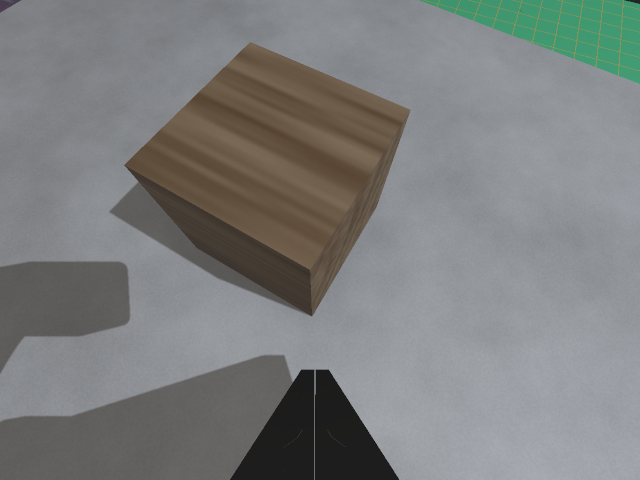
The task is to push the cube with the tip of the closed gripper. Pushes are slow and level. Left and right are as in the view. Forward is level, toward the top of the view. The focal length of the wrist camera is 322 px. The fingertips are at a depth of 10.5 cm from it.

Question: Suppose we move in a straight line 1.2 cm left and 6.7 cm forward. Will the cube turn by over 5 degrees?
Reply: Yes

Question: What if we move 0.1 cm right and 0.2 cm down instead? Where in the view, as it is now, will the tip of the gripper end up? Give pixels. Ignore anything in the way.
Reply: (317, 385)

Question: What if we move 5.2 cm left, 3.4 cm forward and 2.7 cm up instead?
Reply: (137, 256)
